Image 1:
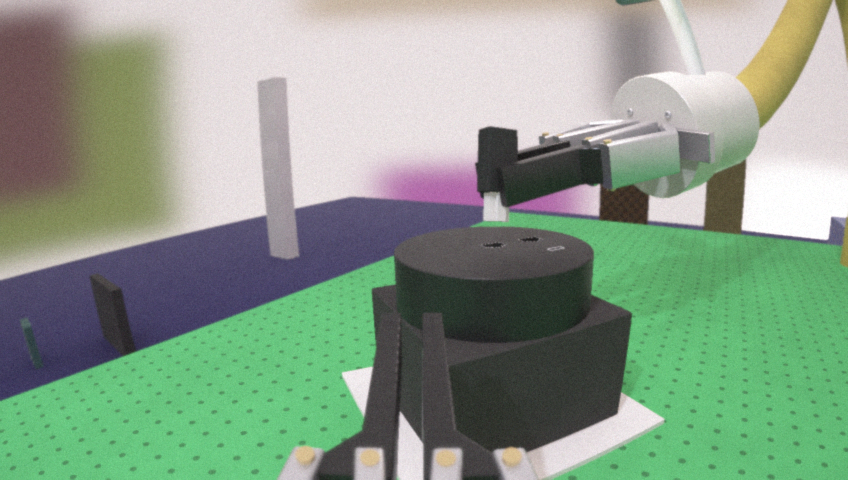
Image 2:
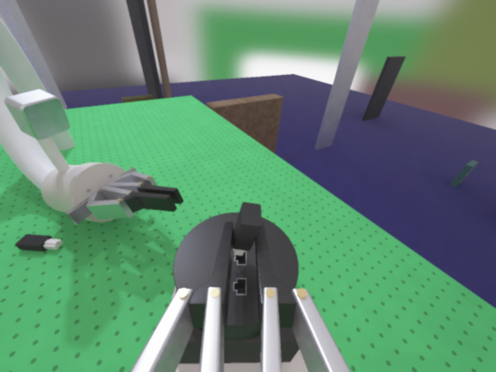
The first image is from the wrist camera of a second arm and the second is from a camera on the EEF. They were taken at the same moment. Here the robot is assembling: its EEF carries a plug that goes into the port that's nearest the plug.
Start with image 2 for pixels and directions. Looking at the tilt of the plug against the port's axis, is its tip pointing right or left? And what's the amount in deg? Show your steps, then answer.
Tip at (238, 248)
30 mm back along its center line: (245, 228)
If it were straight, that would be at (239, 223)
The difference has a component of 6.7 px right
At about 1.4 px/mm, that's 6.7 / 1.4 = 4.8 mm
Its upper end leans asin(4.8 / 30) = 9° that way, so its tip points left
Answer: 9° left

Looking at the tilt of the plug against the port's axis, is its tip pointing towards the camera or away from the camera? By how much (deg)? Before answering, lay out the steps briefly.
If it were straight, the plug would be seen about 35° from end-on
It's seen about 28° from end-on
Its upper end leans 35 - 28 = 7° towards the camera, so its tip points away from the camera
Answer: 7° away

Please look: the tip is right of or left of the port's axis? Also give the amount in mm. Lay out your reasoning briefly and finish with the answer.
Tip at (238, 248), port at (241, 257)
Gap along the axis ≈ 13.3 mm
Pushed straight in, it lands at (238, 257)
Its miss has a component of 3.5 px left
Scale that way ≈ 1.17 px/mm
Offset = 3.5 / 1.17 = 3.0 mm
Answer: 3.0 mm left

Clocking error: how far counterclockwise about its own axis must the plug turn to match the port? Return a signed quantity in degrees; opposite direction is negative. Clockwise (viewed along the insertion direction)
1

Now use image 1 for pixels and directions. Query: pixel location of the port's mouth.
(493, 245)

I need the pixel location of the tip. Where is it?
(496, 221)

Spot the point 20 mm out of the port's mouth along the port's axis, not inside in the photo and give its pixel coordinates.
(493, 208)

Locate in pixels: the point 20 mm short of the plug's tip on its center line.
(497, 183)

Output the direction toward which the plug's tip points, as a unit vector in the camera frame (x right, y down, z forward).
[-0.03, 1.00, 0.02]

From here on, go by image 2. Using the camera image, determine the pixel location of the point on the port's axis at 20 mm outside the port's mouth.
(242, 243)

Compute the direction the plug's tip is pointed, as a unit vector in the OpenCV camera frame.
[-0.21, 0.68, 0.70]

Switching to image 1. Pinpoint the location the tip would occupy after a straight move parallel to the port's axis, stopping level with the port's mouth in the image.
(496, 246)

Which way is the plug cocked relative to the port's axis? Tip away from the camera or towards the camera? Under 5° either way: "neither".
towards

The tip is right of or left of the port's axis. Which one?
right

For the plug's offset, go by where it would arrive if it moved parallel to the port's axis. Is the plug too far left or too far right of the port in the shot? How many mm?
Right, 1.5 mm

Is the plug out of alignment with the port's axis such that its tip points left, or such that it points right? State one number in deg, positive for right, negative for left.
-2

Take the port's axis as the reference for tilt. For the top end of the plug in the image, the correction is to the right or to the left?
left
